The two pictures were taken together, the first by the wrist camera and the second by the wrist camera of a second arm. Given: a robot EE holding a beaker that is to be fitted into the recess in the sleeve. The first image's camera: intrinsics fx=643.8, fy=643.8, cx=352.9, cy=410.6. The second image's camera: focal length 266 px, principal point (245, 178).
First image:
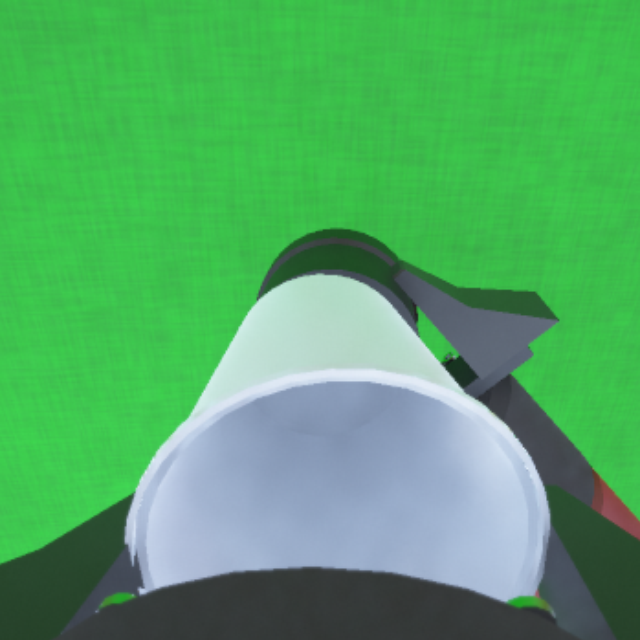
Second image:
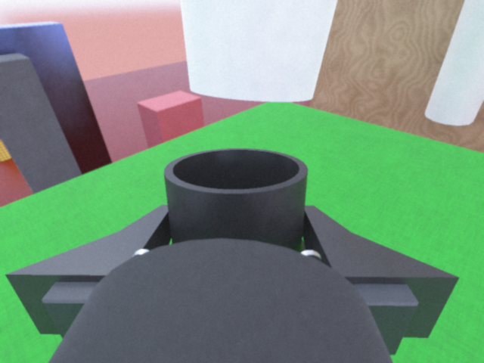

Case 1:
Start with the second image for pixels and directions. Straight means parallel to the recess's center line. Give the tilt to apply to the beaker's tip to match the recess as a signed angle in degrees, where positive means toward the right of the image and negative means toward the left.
+4°
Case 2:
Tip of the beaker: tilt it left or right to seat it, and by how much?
Right by 4°
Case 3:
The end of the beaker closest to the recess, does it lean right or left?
It leans left.
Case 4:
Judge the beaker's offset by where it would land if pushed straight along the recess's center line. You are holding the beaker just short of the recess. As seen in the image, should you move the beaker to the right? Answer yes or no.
No
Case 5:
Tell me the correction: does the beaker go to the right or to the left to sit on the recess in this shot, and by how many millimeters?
To the left, 5.6 millimeters
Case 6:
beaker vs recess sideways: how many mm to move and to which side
5.6 mm, left
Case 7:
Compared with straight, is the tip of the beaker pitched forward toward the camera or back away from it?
The tip is pitched back away from the camera.
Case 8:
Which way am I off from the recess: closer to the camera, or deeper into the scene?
Deeper into the scene.
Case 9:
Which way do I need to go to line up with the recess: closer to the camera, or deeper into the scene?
Closer to the camera.
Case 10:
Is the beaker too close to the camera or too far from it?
Too far
